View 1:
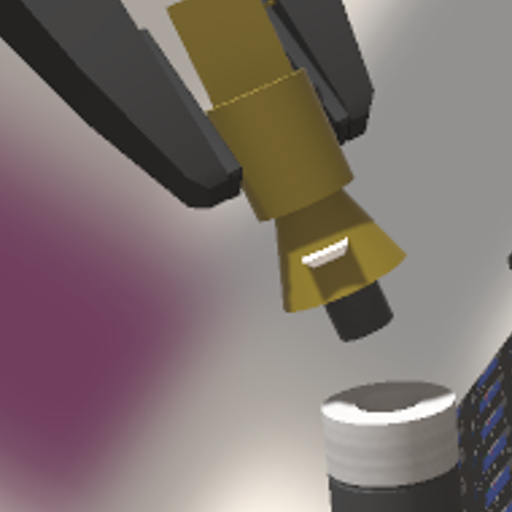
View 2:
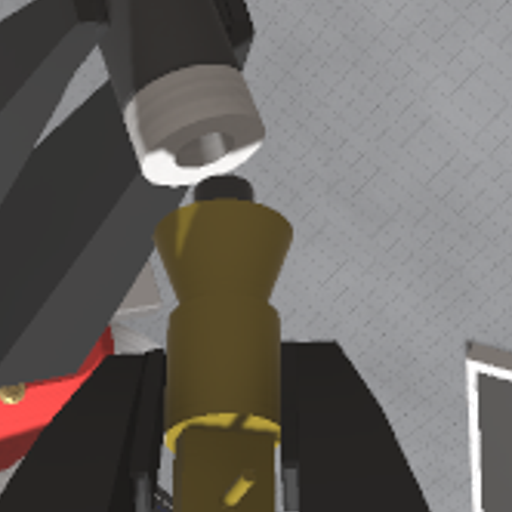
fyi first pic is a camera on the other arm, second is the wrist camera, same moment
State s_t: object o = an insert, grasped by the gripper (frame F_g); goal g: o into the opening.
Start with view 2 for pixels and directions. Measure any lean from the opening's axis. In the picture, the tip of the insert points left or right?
right
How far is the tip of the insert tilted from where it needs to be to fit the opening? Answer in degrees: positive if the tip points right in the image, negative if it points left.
+17°
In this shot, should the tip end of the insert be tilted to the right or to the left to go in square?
It should be tilted to the left.
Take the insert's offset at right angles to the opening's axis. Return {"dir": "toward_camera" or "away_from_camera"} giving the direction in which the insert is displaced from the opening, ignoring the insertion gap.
{"dir": "toward_camera"}
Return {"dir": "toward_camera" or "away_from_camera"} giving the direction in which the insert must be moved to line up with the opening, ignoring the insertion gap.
{"dir": "away_from_camera"}
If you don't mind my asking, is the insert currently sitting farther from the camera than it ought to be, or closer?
closer
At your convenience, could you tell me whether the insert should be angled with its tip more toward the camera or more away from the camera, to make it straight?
Toward
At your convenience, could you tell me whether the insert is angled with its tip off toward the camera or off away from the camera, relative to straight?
Away
